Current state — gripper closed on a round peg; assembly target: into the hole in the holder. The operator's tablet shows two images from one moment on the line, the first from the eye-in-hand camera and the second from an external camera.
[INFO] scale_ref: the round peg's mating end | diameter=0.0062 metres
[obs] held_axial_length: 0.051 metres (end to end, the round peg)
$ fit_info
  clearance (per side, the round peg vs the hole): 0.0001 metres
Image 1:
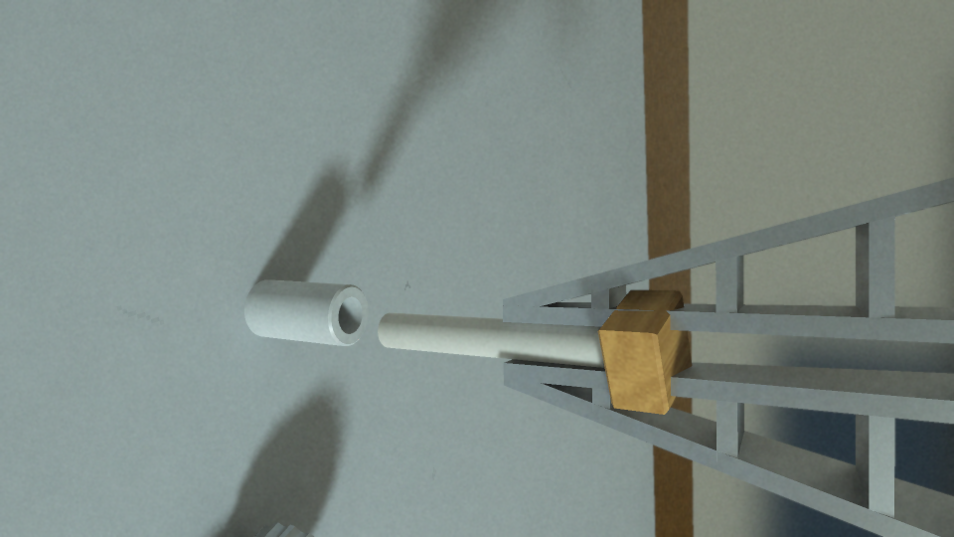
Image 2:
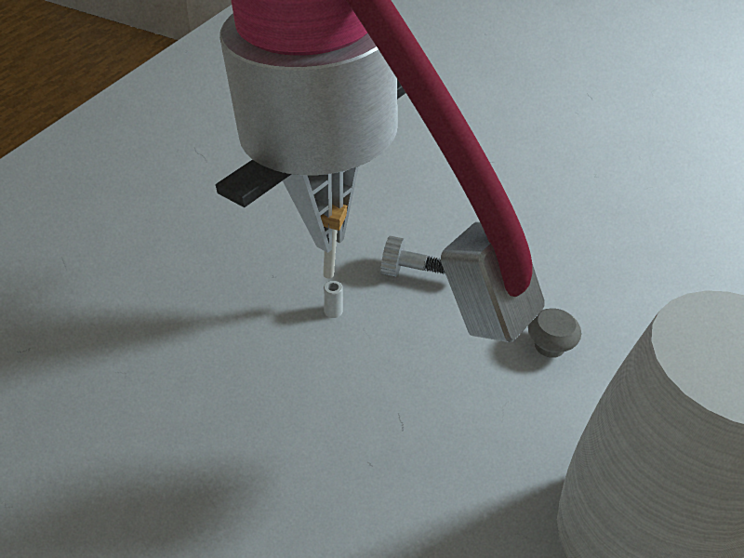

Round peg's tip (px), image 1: (389, 330)
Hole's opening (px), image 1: (350, 315)
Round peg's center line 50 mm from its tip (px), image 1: (666, 350)
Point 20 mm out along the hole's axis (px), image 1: (449, 324)
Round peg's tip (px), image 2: (328, 274)
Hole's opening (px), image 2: (333, 286)
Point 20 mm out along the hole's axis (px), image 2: (332, 261)
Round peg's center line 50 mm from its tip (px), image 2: (332, 211)
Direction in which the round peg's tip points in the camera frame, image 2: [-0.08, 0.64, 0.76]
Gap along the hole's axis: 4.0 mm
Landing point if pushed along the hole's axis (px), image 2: (328, 279)
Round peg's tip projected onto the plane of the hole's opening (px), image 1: (371, 328)
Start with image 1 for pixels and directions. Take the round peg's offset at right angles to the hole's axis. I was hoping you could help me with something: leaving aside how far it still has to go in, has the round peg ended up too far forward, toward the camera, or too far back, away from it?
back
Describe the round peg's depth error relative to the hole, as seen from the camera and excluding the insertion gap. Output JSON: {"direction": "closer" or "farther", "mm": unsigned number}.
{"direction": "farther", "mm": 6.4}
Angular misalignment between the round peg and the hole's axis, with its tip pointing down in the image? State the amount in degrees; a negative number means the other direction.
1
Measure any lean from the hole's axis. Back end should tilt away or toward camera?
away
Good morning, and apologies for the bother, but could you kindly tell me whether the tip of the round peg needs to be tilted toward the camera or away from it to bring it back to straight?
Toward
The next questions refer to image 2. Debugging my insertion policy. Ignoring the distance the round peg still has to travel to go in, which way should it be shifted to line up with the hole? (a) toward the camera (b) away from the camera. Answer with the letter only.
a
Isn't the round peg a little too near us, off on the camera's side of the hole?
No
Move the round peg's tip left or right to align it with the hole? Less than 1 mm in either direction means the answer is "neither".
Right
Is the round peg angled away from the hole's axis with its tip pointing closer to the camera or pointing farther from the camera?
Farther
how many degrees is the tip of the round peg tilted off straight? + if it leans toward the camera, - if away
-5°
